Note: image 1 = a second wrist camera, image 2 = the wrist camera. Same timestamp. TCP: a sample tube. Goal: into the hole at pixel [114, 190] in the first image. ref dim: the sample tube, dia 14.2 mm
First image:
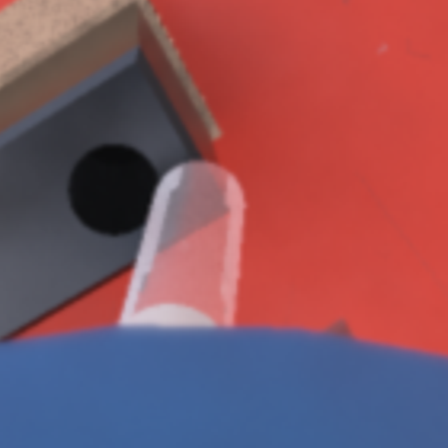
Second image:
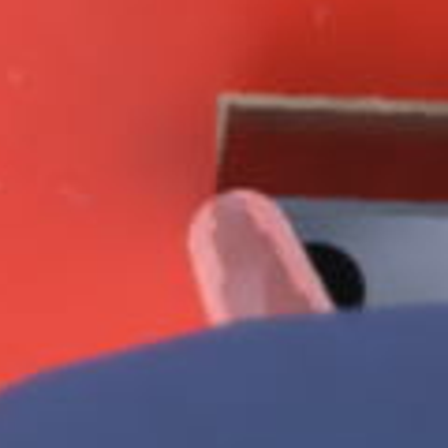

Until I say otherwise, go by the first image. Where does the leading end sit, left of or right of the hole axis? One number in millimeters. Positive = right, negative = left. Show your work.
Leading end at [199, 204], hole at [114, 190]
Gap along the axis ≈ 3.0 mm
Pushed straight in, it lands at [198, 199]
Its miss has a component of 84.4 px right
Scale that way ≈ 6.23 px/mm
Offset = 84.4 / 6.23 = 13.5 mm
Answer: +13.5
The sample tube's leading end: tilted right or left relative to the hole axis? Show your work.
Leading end at [199, 204]
30 mm back along its center line: [186, 275]
If it were straight, that would be at [210, 259]
The difference has a component of 23.9 px left
At about 7.26 px/mm, that's 23.9 / 7.26 = 3.3 mm
Its tail end leans asin(3.3 / 30) = 6° that way, so its leading end points right
Answer: Right
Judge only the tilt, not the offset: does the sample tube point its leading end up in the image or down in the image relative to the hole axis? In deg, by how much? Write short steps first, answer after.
Leading end at [199, 204]
30 mm back along its center line: [186, 275]
If it were straight, that would be at [210, 259]
The difference has a component of 16.9 px down in the image
At about 7.06 px/mm, that's 16.9 / 7.06 = 2.4 mm
Its tail end leans asin(2.4 / 30) = 5° that way, so its leading end points up in the image
Answer: Up, 5 degrees
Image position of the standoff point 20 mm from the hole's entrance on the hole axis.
[113, 223]
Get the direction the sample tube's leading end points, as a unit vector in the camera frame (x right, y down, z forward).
[0.13, -0.53, 0.84]
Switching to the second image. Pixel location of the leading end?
[239, 239]
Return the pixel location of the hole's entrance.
[314, 292]
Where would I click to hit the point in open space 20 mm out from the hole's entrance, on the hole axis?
[317, 339]
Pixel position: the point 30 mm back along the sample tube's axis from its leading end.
[266, 307]
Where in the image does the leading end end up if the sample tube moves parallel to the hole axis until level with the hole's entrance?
[239, 233]
